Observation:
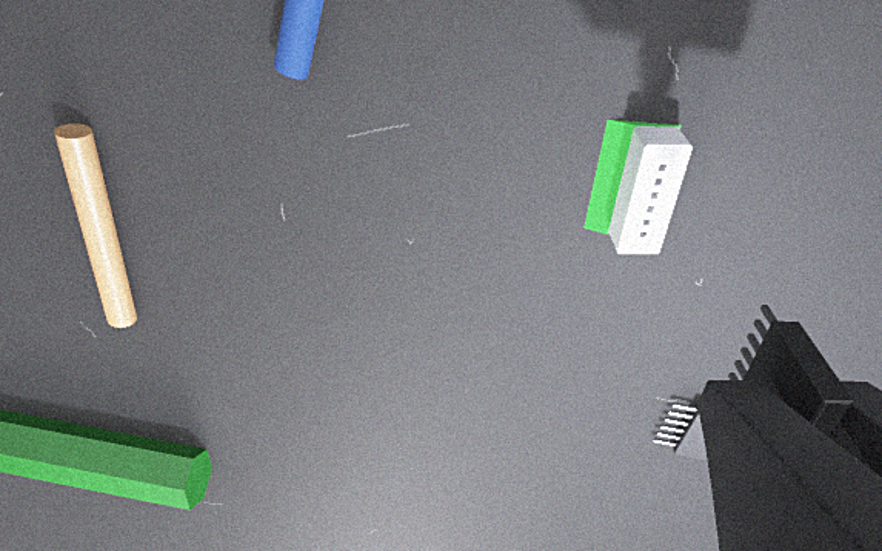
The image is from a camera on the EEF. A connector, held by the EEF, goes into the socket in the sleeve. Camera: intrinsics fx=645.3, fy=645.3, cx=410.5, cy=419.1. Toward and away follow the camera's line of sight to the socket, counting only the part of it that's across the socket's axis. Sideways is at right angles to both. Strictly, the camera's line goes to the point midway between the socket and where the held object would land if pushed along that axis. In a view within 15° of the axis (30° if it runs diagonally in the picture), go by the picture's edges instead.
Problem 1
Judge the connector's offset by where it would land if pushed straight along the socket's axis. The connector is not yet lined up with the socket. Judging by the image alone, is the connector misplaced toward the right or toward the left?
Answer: Toward the right
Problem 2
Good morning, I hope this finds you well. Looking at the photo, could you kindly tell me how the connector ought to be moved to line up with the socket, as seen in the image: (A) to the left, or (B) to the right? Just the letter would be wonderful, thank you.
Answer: A
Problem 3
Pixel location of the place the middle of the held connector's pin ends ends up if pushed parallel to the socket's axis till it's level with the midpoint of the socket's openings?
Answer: (681, 230)
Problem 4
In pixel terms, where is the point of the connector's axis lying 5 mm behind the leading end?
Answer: (759, 363)
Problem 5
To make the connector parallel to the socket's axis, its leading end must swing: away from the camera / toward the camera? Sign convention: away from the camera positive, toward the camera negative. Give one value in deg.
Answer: 0.0
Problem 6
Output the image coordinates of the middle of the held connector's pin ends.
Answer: (746, 342)
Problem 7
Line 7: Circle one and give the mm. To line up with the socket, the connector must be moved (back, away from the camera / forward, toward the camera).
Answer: Forward, toward the camera, 8 mm
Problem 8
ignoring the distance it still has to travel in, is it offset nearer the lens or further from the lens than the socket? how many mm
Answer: further from the lens, 8 mm
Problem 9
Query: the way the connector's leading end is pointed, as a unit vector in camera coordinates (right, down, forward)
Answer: [0.00, -0.71, 0.70]
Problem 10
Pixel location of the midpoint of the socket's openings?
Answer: (652, 202)
